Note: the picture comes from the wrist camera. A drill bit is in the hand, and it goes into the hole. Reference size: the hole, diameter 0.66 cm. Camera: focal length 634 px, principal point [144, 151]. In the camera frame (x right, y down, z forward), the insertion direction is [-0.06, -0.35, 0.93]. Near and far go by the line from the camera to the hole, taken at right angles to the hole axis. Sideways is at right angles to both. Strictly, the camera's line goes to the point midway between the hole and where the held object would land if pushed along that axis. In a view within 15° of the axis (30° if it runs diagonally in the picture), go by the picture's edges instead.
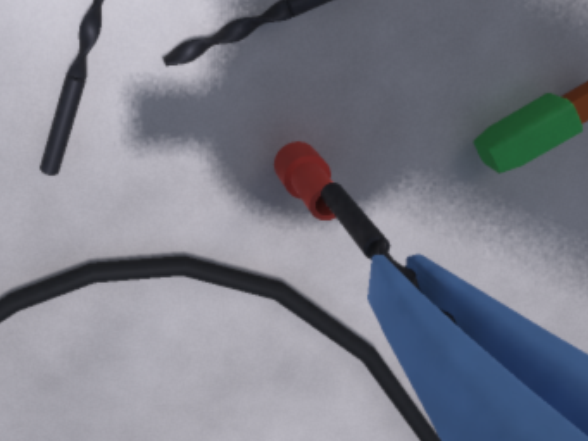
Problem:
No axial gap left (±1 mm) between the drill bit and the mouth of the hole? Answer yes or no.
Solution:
Yes
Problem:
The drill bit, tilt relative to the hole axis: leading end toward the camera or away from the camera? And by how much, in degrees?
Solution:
0°
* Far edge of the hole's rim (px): [334, 212]
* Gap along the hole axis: 0 mm
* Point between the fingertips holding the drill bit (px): [392, 275]
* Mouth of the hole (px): [327, 204]
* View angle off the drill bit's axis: 31°
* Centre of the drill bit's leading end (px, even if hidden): [331, 191]
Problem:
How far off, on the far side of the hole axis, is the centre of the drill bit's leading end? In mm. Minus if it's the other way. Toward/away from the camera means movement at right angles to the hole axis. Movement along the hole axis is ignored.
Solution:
-2
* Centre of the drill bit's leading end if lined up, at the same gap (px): [327, 204]
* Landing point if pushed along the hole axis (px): [331, 191]
